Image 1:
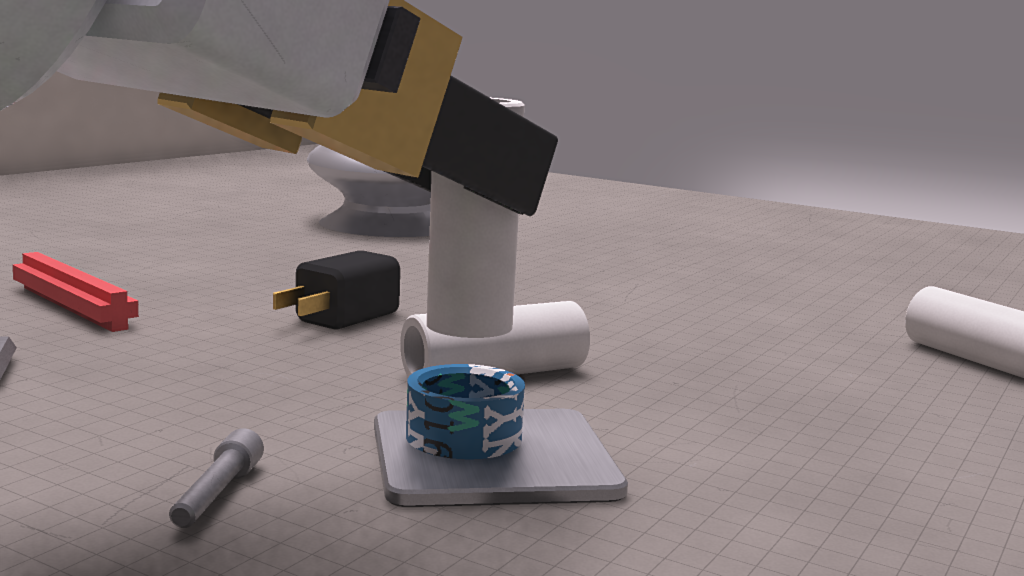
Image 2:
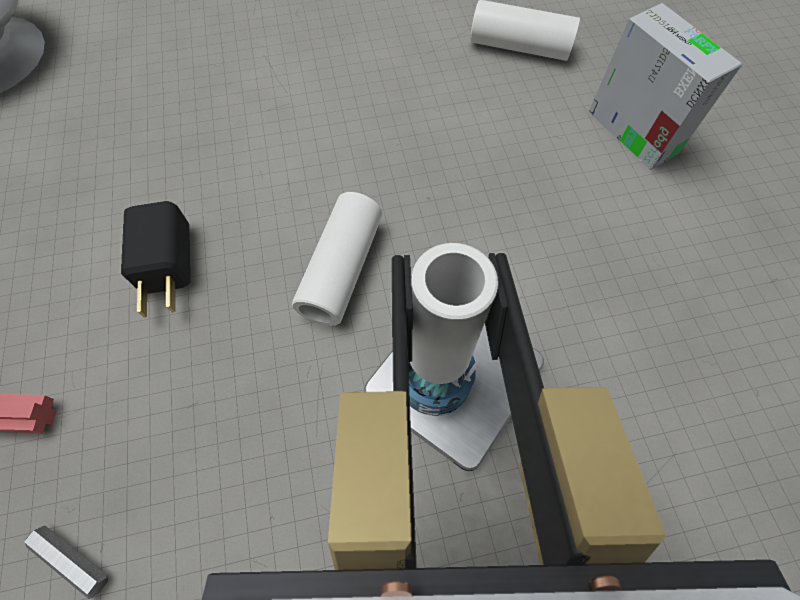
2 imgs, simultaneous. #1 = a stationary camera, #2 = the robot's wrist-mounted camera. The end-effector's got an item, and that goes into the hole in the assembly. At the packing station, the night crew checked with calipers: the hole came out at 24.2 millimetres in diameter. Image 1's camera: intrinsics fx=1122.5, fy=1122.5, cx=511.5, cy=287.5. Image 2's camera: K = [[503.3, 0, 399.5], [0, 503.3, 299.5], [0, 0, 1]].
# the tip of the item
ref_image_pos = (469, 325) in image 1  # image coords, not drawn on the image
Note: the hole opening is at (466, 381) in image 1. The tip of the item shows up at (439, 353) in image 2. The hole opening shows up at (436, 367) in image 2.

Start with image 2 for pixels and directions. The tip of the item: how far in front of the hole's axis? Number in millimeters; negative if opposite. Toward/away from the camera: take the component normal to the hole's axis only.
-0.2
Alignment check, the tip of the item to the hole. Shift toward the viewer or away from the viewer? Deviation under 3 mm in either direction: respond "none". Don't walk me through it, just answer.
none
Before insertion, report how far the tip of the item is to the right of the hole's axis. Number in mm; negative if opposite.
0.0
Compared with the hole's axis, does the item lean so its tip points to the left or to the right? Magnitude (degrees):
0 degrees
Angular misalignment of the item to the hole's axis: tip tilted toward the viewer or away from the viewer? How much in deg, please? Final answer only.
0 degrees
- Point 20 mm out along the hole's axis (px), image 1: (469, 311)
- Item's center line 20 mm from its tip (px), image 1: (472, 253)
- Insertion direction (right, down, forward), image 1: [-0.05, 0.97, 0.23]
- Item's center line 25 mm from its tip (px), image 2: (444, 328)
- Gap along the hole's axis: 16.0 mm
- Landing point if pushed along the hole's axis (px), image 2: (436, 367)
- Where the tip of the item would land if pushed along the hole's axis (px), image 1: (466, 381)
